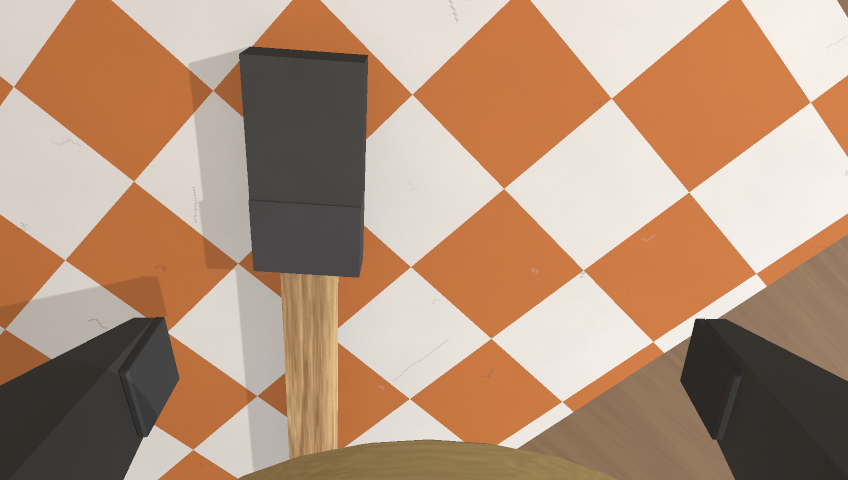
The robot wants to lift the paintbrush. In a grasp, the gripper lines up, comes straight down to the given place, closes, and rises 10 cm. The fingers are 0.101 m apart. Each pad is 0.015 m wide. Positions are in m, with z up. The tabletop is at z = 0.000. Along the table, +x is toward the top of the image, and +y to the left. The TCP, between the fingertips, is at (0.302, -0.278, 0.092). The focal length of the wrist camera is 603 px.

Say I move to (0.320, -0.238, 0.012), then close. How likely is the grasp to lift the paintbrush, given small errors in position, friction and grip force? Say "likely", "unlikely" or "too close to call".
too close to call

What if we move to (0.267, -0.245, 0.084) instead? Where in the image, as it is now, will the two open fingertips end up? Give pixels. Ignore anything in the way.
(75, 441) and (502, 443)

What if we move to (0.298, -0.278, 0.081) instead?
(195, 326) and (663, 327)
